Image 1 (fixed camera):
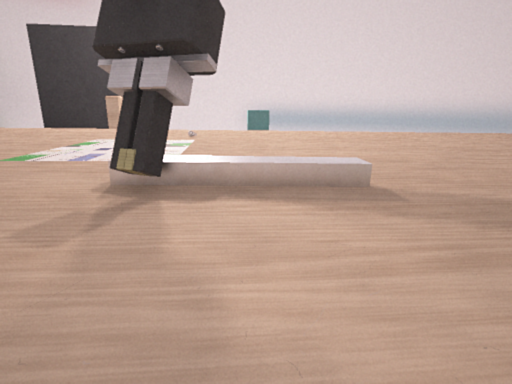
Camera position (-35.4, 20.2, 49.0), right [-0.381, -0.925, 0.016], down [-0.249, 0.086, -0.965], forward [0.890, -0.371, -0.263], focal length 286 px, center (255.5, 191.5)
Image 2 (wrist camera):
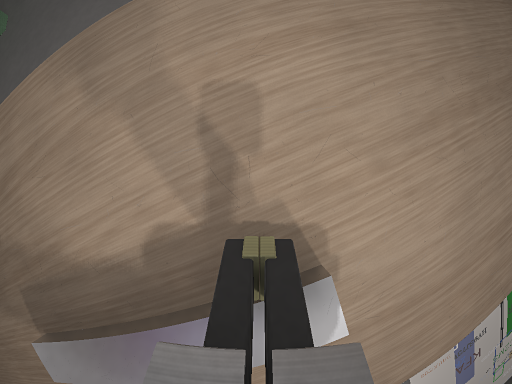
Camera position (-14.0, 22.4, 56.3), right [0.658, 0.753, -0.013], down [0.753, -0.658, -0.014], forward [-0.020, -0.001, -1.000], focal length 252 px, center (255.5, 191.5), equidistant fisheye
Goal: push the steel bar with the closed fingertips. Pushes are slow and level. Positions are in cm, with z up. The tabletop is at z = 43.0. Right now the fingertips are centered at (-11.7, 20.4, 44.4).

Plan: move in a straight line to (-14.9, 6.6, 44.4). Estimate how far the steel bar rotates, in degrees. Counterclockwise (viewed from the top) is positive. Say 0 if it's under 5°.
0
